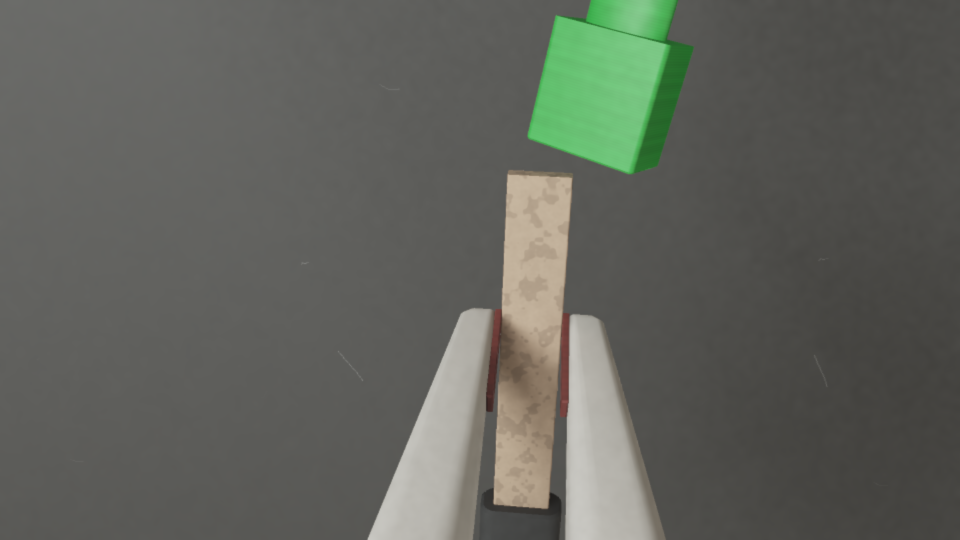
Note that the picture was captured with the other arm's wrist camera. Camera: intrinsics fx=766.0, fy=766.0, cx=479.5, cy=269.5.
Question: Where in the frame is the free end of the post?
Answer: (540, 173)
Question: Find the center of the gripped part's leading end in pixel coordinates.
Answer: (592, 152)
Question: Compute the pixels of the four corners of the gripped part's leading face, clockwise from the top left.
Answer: (525, 137), (558, 132), (658, 167), (631, 175)
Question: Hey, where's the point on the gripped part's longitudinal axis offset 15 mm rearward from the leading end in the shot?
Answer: (615, 65)
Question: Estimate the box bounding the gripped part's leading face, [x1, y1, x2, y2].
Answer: [525, 132, 658, 175]
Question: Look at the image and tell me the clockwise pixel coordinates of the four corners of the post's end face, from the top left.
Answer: (508, 170), (572, 173), (573, 177), (507, 174)
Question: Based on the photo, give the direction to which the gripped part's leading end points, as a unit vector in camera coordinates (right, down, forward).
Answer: [-0.20, 0.90, 0.38]
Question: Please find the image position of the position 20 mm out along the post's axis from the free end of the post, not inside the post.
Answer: (547, 55)
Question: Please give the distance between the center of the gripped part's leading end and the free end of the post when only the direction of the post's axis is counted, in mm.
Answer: 4
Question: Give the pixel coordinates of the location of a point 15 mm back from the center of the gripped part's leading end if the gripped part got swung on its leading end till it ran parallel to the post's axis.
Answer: (599, 62)
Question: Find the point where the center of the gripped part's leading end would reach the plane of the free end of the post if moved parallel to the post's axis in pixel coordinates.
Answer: (590, 176)
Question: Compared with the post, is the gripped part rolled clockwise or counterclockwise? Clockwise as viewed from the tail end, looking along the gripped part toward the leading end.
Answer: clockwise
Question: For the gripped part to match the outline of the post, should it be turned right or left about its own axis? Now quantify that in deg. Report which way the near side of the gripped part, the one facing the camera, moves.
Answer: 29° right
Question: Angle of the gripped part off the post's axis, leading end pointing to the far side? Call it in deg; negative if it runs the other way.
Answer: 0
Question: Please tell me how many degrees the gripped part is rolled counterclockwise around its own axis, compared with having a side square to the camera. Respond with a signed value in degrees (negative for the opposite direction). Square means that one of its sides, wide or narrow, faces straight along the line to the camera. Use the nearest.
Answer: -23
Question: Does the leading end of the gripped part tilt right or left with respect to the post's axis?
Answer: left
